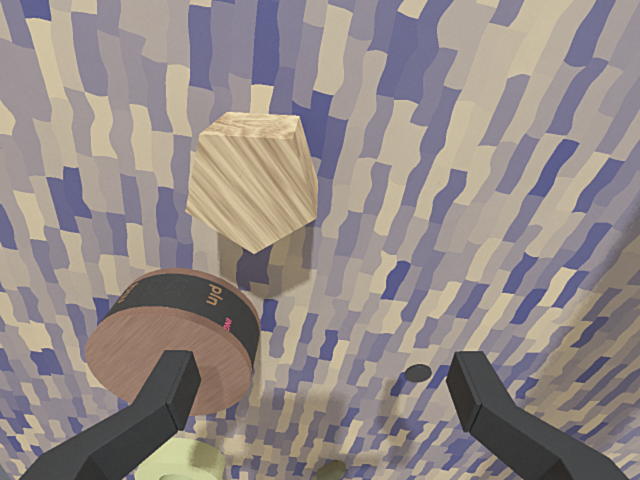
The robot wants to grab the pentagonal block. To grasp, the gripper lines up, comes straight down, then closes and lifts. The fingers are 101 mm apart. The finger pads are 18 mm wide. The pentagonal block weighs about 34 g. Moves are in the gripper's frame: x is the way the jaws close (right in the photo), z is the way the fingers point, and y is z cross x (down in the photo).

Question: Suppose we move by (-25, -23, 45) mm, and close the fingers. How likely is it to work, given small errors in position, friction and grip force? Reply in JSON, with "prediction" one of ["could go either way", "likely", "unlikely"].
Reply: {"prediction": "unlikely"}

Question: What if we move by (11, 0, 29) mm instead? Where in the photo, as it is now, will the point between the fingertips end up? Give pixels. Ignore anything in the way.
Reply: (346, 313)

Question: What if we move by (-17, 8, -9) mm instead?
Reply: (279, 397)

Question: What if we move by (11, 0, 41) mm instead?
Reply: (344, 295)

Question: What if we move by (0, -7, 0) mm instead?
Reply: (323, 355)

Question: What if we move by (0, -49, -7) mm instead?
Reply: (323, 283)

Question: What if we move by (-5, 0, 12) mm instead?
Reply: (310, 342)

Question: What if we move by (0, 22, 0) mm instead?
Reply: (323, 397)

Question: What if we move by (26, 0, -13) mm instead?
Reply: (394, 395)
